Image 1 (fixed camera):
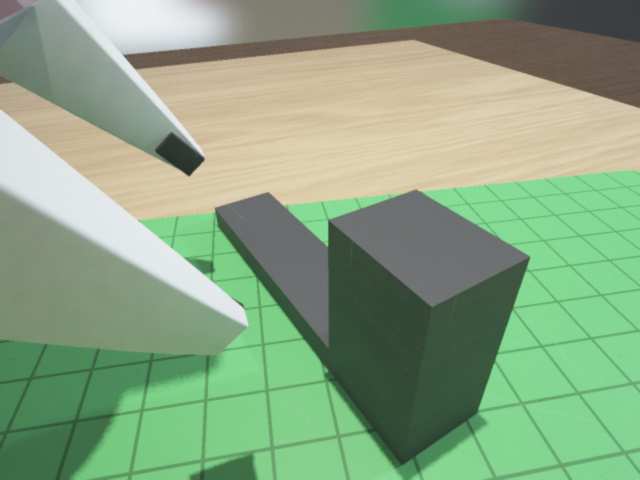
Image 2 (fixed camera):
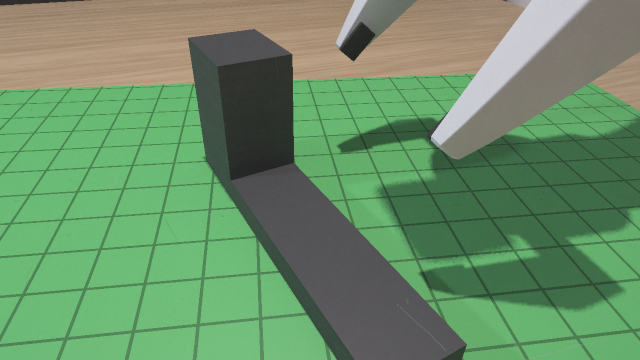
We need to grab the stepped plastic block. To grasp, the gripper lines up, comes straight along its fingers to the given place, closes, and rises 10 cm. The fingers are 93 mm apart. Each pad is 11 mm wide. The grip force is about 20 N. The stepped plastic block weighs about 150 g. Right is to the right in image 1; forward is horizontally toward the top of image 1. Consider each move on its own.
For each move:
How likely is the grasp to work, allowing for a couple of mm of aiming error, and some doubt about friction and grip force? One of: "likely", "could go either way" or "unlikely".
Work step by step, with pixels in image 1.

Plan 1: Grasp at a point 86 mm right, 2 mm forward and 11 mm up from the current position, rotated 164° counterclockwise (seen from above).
Open fingertips: (429, 136) and (528, 282)
Their height above the table: 72 mm
Way in: clear.
The fingers overlap it by 2 mm from their tips.
They only catch its edge, so the first finger pushes it aside.
Answer: unlikely

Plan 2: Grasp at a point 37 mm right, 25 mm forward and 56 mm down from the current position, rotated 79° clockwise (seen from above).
Open fingertips: (224, 332) and (398, 262)
Their height above the table: 5 mm
Way in: clear.
The fingers overlap it by 15 mm from their tips.
Width at the pads: 35 mm
Once gripped, the pads press on it head-on.
Weight: about 150 g
Center of mass: (357, 297)
The pads can hold that.
Answer: likely
